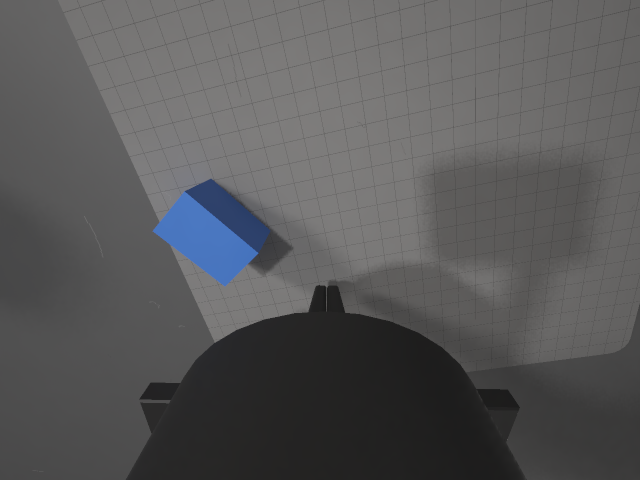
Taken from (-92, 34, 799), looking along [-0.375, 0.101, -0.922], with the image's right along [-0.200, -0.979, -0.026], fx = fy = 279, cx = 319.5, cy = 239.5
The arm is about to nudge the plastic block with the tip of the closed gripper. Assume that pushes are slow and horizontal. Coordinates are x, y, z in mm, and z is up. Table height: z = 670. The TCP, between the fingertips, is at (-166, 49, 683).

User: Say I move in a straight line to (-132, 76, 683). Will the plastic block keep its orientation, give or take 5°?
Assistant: No.

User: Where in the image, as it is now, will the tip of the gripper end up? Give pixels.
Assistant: (253, 236)

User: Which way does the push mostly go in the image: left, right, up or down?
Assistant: left

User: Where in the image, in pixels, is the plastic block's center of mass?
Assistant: (217, 230)

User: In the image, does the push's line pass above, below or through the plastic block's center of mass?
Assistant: Above it

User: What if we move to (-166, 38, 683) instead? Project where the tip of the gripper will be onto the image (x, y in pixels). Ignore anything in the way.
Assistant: (349, 286)

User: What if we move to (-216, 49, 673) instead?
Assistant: (343, 353)
